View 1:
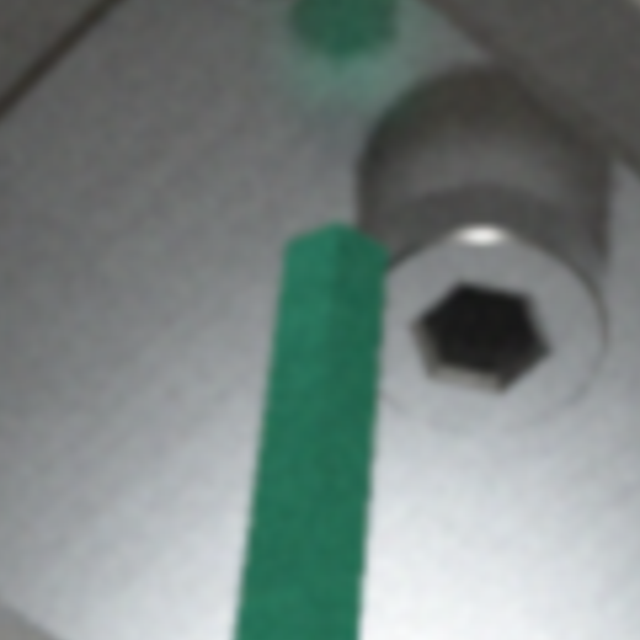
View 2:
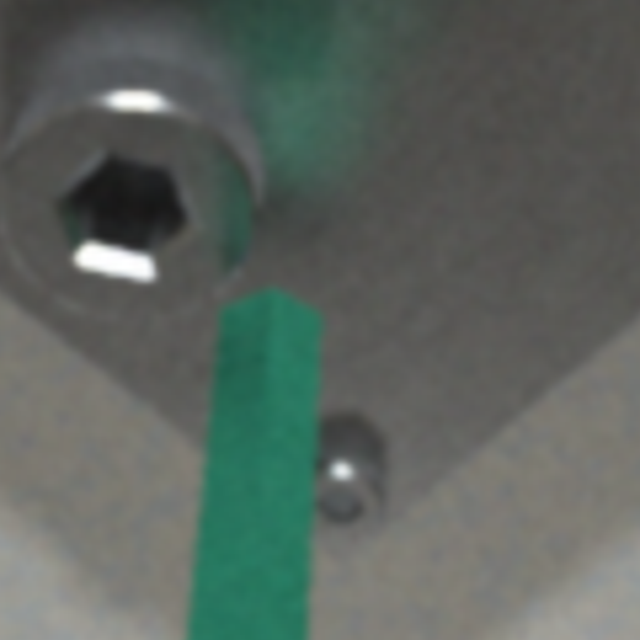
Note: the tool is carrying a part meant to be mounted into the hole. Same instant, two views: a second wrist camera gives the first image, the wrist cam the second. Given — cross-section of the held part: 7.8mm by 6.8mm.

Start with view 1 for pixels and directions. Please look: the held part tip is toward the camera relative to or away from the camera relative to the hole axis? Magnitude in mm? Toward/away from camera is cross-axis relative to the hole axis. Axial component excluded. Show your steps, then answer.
View 1: tip at [336, 265], hole at [480, 338]
View 2: tip at [270, 330], hole at [126, 213]
Let g be the gap along the axis, d the offset away from view 1's camera, and s the offset to the right in view 1
s ≈ -9.8 mm
In view 1 it looks -4.9 mm out along the axis: 0.61 g + 0.79 d + 0.04 s = -4.9
In view 2 it looks 5.7 mm out along the axis: 0.51 g - 0.84 d + 0.16 s = 5.7
Solving: g = 2.1 mm, d = -7.4 mm
Final answer: 7.4 mm toward
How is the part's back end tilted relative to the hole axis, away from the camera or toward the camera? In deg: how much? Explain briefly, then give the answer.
Tip at [336, 265]
30 mm back along its center line: [305, 565]
If it were straight, that would be at [313, 582]
The difference has a component of 16.6 px toward the camera
At about 13.33 px/mm, that's 16.6 / 13.33 = 1.2 mm
Its back end leans asin(1.2 / 30) = 2° that way, so its tip points away from the camera
Final answer: 2° toward
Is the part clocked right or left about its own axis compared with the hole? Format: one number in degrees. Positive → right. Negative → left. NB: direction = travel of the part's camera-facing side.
20
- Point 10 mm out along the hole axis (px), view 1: [481, 432]
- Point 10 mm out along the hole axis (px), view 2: [109, 293]
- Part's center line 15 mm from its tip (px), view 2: [259, 470]
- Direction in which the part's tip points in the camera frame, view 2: [0.03, -0.50, 0.87]
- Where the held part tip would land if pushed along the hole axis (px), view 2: [272, 313]
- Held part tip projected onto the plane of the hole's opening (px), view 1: [337, 247]
